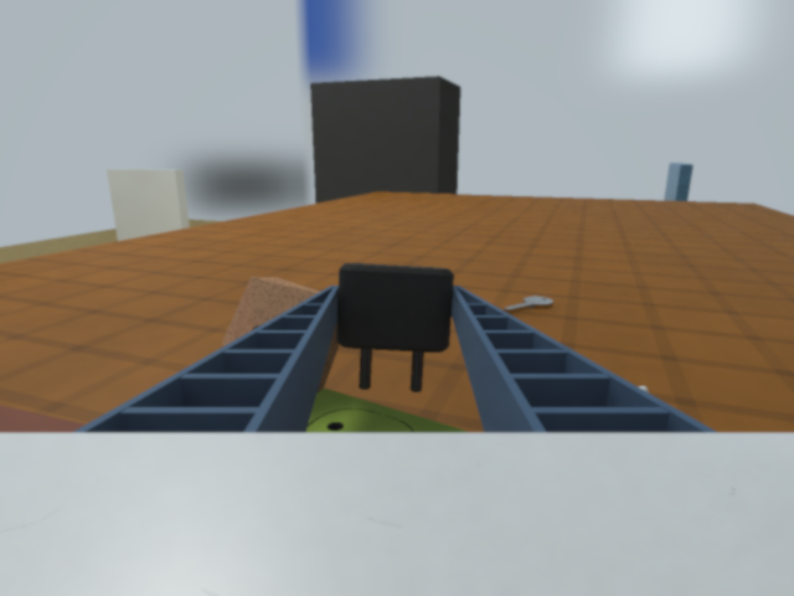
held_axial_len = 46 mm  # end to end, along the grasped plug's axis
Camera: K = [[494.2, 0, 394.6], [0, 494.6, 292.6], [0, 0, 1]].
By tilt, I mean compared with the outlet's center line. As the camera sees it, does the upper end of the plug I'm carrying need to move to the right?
No
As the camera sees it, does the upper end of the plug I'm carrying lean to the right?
Yes
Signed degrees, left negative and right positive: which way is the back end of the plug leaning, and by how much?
+3.5°
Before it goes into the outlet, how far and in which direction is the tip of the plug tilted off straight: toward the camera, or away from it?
9.9° toward the camera
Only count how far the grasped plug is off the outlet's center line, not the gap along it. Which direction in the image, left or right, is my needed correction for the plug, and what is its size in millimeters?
Left, 10.9 mm
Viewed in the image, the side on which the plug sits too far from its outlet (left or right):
Right
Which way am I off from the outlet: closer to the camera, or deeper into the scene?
Deeper into the scene.
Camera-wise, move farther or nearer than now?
Nearer
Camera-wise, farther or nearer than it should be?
Farther
